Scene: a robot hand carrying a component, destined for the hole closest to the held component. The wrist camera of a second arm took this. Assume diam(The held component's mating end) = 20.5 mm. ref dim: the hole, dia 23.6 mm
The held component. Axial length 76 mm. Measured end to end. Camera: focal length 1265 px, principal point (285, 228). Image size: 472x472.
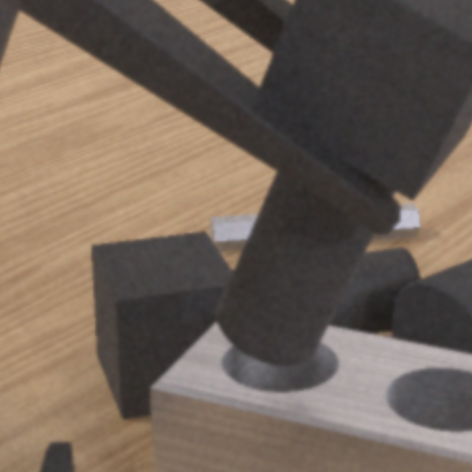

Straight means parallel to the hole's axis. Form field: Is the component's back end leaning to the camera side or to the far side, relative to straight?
The back end leans 11° to the camera side.
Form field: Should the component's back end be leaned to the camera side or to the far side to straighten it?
The back end should be leaned 11° to the far side.
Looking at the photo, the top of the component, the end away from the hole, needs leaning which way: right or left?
left
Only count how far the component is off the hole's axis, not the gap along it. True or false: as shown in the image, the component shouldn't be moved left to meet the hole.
True
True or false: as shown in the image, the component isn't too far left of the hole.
False
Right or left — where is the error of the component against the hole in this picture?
Left
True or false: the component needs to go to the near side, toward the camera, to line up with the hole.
False
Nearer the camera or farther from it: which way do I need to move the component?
Farther from it.
